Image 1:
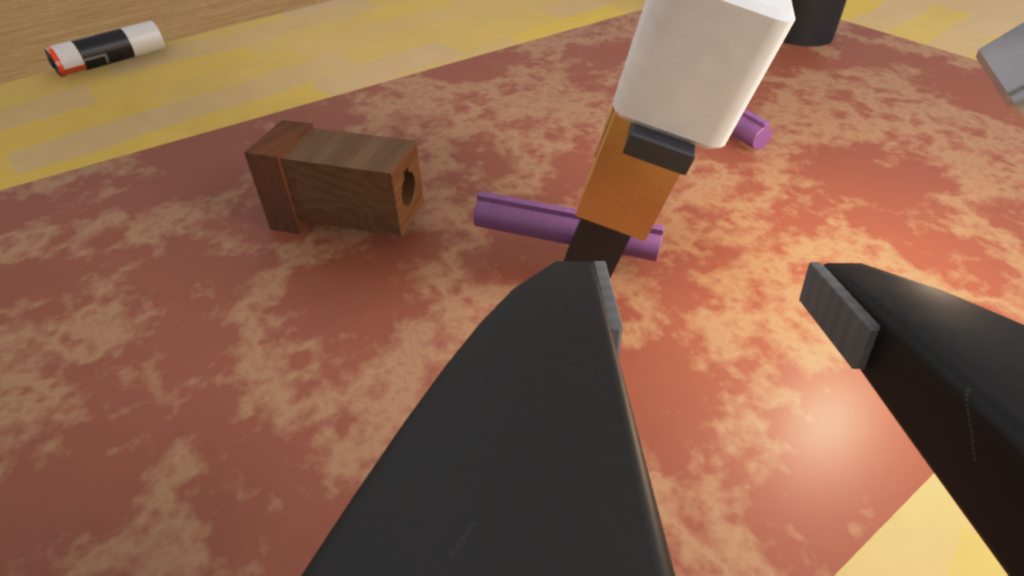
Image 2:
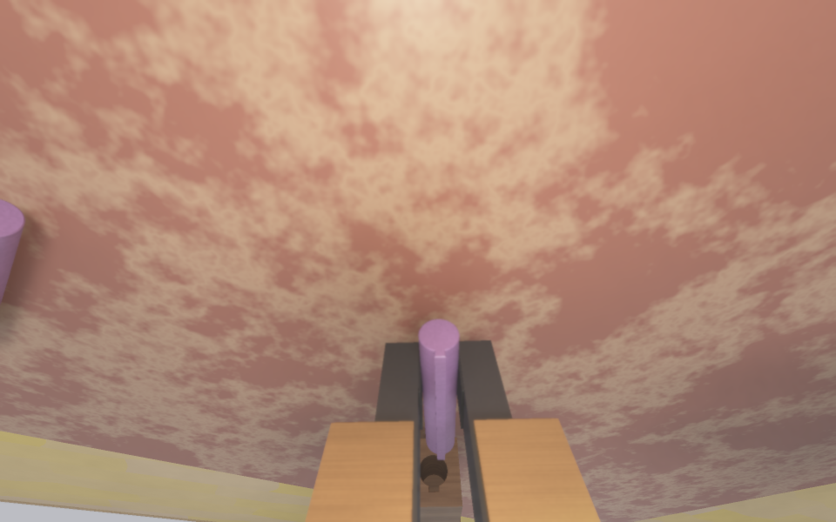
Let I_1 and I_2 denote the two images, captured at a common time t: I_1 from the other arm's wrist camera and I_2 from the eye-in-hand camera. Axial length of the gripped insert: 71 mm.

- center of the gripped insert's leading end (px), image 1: (477, 210)
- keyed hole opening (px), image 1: (408, 189)
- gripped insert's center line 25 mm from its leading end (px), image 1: (539, 222)
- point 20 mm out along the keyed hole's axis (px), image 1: (455, 195)
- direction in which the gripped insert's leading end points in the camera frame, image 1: [-0.97, -0.20, 0.15]
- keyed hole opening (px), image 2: (433, 470)
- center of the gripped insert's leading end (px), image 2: (440, 439)
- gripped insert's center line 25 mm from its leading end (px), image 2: (439, 410)
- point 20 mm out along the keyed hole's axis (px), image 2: (432, 455)
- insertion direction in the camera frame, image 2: [0.04, 0.74, 0.67]
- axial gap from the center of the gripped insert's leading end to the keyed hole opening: 30.1 mm
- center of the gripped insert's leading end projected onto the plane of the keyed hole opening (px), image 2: (440, 463)
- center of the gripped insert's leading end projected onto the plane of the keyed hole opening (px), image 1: (406, 200)

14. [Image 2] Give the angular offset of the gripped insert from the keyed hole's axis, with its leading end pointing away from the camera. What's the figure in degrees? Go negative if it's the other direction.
-3

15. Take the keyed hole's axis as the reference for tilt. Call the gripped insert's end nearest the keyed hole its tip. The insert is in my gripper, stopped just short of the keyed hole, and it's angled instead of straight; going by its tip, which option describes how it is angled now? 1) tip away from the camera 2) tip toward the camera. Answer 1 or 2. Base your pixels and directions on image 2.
2

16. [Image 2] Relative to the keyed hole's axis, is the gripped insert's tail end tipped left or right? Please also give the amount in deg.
0°

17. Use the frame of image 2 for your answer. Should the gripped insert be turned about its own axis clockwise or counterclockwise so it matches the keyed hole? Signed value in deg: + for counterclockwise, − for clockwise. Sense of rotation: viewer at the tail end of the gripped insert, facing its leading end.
0

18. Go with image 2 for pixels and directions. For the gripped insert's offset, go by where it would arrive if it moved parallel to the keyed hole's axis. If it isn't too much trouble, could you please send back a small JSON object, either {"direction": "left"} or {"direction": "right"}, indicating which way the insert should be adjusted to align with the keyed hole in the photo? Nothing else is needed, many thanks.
{"direction": "left"}

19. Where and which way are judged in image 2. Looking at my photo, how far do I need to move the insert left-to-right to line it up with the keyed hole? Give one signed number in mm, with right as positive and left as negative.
-3.4 mm

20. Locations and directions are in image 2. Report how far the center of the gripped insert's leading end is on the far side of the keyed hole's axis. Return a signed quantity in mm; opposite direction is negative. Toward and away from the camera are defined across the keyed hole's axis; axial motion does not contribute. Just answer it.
3.2

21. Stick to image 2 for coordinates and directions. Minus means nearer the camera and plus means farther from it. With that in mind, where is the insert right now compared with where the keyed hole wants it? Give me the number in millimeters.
+3.2 mm
